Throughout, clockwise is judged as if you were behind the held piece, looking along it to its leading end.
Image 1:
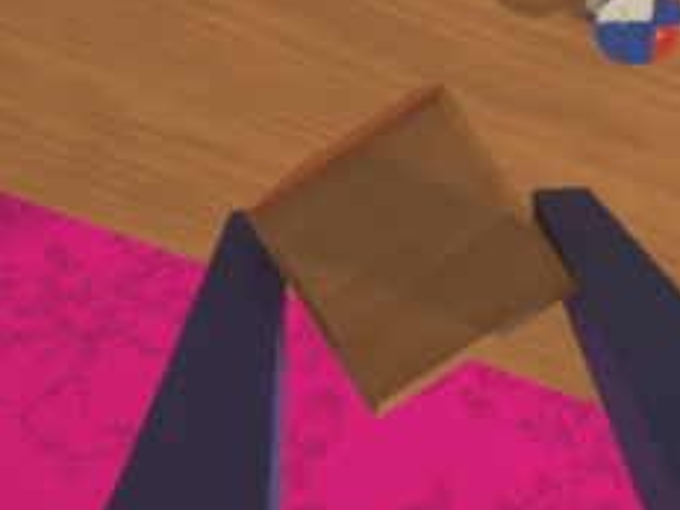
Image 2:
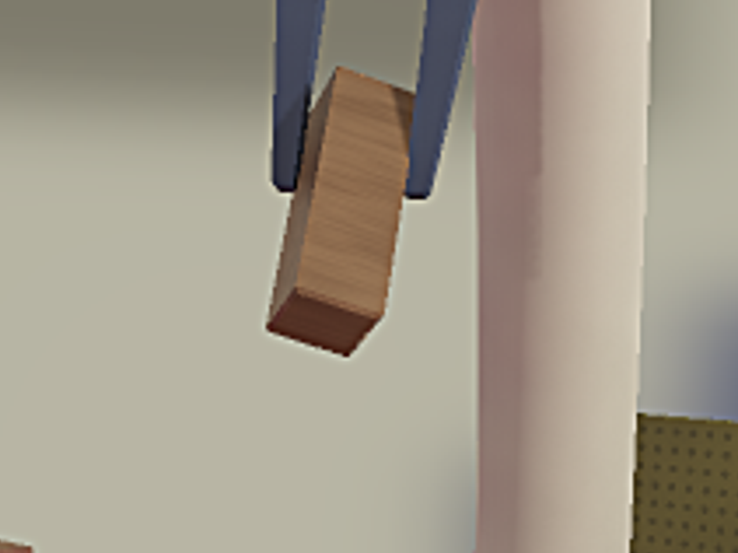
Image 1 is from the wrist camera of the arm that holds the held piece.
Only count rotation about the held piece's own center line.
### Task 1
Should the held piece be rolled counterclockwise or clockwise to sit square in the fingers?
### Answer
Clockwise

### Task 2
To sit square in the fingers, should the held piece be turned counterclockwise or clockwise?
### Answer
Clockwise

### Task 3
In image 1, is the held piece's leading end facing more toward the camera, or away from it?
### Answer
Away
